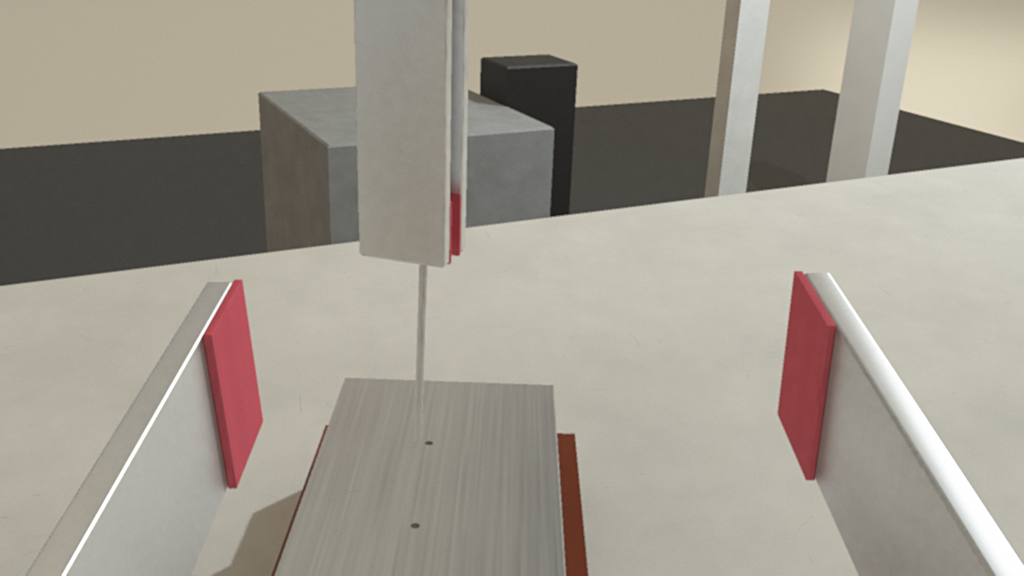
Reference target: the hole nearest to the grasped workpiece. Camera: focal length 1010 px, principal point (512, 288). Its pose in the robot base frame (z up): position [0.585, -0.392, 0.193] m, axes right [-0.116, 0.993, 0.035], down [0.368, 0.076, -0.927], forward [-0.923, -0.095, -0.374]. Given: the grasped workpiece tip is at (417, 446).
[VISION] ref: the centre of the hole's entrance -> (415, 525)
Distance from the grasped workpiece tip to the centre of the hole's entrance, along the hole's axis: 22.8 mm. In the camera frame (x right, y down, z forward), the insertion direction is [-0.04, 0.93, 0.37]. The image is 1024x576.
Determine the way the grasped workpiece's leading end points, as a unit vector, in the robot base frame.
[0.21, 0.01, -0.98]

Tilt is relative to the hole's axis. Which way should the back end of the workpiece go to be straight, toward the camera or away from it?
Toward the camera, by 11.8°.

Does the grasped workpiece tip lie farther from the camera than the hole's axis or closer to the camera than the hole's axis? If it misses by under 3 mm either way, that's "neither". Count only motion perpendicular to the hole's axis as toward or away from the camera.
neither

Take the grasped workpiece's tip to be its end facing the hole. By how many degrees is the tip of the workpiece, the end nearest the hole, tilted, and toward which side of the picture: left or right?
1.8° to the left

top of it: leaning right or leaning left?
right

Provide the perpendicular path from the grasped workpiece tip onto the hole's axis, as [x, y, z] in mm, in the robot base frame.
[0.1, -0.5, 0.0]
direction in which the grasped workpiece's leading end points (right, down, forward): [-0.05, 0.98, 0.18]
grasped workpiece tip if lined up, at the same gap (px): (415, 446)
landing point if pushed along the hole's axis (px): (417, 525)
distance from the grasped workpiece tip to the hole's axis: 0.5 mm
